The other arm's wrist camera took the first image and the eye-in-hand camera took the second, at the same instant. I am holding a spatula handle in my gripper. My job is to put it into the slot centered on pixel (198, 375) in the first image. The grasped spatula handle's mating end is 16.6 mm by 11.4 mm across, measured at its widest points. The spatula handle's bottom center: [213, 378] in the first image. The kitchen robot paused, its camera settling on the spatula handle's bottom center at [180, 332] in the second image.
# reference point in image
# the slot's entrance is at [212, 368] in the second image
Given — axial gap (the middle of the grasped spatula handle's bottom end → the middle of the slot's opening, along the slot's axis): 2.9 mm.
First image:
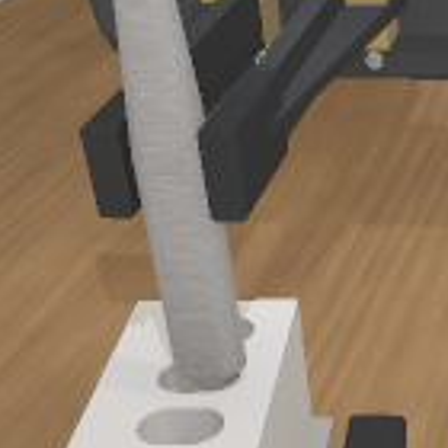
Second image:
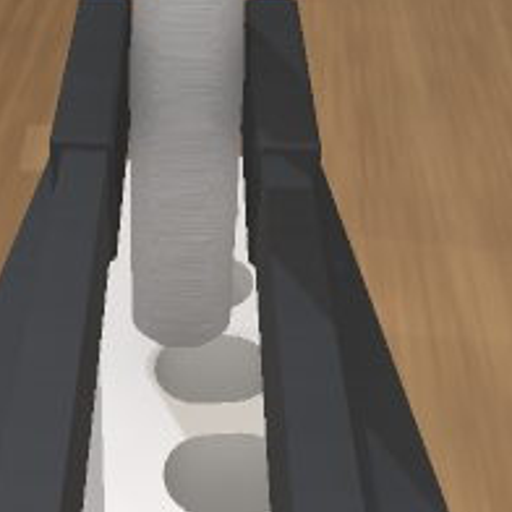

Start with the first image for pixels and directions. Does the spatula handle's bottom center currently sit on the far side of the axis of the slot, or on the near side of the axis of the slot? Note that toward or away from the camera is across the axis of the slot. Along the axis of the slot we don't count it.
near side

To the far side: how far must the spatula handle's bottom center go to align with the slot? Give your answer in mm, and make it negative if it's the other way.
+6.7

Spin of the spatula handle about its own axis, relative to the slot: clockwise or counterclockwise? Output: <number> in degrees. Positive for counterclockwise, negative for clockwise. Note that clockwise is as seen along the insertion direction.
-6

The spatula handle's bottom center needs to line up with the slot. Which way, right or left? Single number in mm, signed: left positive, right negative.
+3.2

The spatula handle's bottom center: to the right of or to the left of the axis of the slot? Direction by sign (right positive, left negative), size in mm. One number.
+3.2
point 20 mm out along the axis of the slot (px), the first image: [184, 301]
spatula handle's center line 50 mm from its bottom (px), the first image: [176, 173]
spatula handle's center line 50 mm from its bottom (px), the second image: [186, 87]
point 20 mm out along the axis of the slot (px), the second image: [217, 280]
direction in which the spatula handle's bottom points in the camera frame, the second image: [-0.01, 0.85, 0.52]
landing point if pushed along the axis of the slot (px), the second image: [180, 344]
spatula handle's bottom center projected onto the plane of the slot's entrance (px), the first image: [215, 388]
